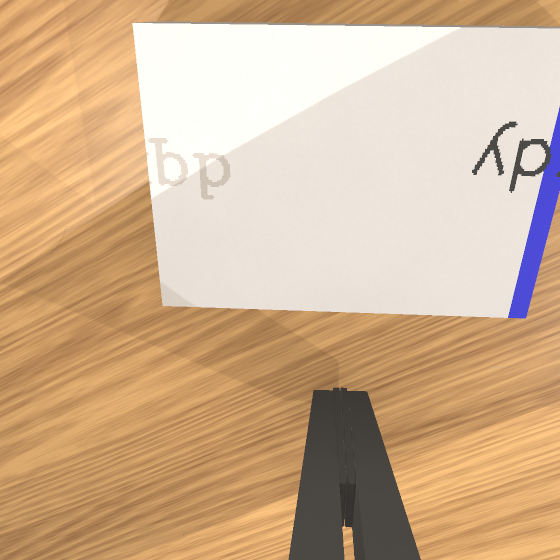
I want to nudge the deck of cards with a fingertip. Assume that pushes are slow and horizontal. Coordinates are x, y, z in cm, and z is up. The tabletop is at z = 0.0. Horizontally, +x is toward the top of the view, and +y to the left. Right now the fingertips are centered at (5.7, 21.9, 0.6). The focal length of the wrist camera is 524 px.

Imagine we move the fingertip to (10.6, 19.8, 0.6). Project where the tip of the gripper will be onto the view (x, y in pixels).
(441, 246)

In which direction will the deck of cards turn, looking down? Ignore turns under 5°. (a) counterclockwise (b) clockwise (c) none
a
